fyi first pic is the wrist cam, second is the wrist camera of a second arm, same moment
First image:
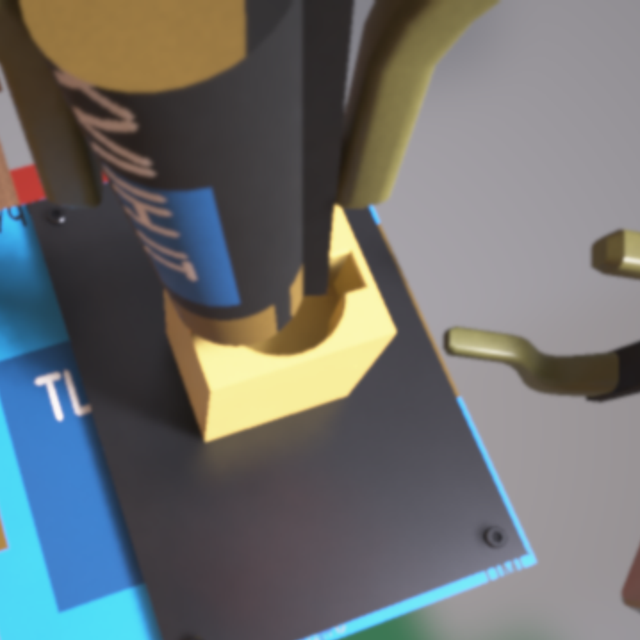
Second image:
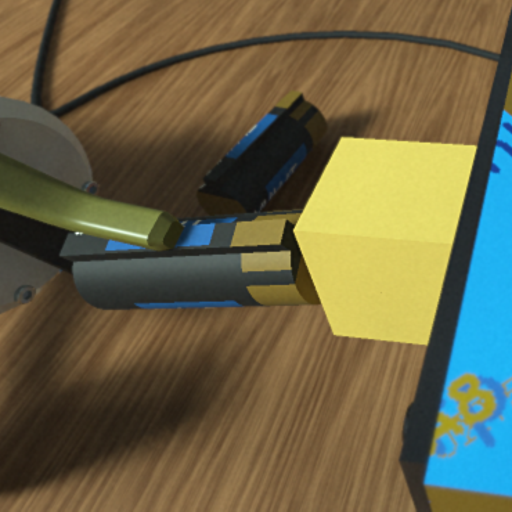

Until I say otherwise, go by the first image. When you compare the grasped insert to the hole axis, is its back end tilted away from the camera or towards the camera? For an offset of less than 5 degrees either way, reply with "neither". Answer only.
Towards

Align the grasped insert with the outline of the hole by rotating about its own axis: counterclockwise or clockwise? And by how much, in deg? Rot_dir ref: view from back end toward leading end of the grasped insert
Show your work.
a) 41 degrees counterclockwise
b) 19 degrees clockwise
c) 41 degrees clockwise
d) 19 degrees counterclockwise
Across its leading end, its midline runs from [160, 287] to [315, 279]
Matched to the hole, that would run from [164, 311] to [309, 255]
So it's rolled about 19° clockwise
=> d

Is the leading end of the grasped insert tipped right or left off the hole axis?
Right

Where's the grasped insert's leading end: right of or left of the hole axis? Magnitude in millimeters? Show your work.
Leading end at [236, 283], hole at [277, 292]
Gap along the axis ≈ 6.3 mm
Pushed straight in, it lands at [233, 301]
Its miss has a component of 40.5 px left
Scale that way ≈ 6.03 px/mm
Offset = 40.5 / 6.03 = 6.7 mm
=> 6.7 mm left
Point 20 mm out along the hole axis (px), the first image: [297, 223]
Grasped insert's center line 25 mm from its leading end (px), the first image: [215, 195]
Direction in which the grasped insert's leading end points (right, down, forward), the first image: [0.13, 0.19, 0.97]
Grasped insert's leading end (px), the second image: [318, 256]
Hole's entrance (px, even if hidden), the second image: [337, 237]
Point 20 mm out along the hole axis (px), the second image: [247, 229]
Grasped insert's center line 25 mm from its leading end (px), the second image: [220, 260]
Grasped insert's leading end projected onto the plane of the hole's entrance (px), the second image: [346, 258]

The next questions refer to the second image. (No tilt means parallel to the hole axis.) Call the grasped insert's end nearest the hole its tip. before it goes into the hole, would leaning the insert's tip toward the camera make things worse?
yes

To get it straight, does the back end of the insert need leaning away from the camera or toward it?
Toward the camera

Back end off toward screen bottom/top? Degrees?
Toward screen bottom, 7°
